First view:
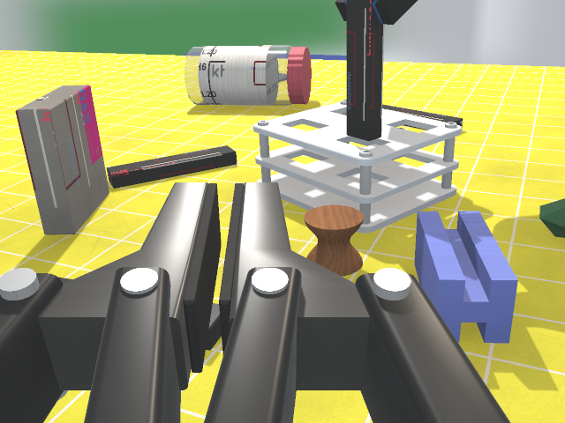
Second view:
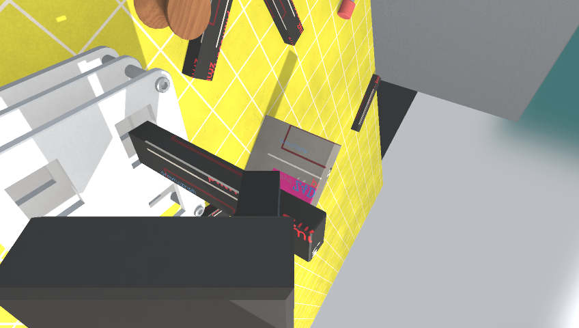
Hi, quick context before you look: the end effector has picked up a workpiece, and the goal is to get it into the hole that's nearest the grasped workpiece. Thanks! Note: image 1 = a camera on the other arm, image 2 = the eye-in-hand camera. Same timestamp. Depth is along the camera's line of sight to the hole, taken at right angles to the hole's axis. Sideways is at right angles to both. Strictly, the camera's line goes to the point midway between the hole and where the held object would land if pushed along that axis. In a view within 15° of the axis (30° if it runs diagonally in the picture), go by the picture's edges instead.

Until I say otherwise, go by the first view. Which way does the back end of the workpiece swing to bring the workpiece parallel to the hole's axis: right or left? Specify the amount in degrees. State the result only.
0°
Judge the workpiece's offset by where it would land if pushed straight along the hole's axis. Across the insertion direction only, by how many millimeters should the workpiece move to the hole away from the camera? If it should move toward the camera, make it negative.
-1.1 mm
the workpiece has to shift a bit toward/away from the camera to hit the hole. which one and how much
toward, 1.1 mm
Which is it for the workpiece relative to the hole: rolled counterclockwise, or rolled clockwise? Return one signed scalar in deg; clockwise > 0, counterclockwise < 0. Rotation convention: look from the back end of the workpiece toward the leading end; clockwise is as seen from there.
0
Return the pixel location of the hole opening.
(362, 141)
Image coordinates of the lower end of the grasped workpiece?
(363, 136)
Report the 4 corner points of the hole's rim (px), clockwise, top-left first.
(335, 140), (357, 133), (391, 142), (368, 149)
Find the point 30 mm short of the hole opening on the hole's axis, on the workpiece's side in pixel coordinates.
(363, 77)
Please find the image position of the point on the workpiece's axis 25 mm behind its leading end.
(364, 83)
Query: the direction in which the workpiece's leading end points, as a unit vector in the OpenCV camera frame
[0.05, 0.91, 0.41]
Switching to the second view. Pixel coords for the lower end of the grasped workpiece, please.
(142, 141)
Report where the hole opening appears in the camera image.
(141, 136)
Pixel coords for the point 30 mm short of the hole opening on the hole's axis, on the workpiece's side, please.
(199, 168)
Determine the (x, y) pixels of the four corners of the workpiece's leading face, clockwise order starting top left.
(128, 132), (146, 121), (155, 149), (140, 160)
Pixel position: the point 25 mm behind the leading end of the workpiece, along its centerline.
(190, 167)
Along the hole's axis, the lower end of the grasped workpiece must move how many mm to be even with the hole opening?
1.8 mm
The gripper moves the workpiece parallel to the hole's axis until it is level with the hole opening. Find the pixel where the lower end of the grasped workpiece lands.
(139, 139)
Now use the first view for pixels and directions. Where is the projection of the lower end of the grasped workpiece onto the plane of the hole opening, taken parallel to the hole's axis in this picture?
(363, 140)
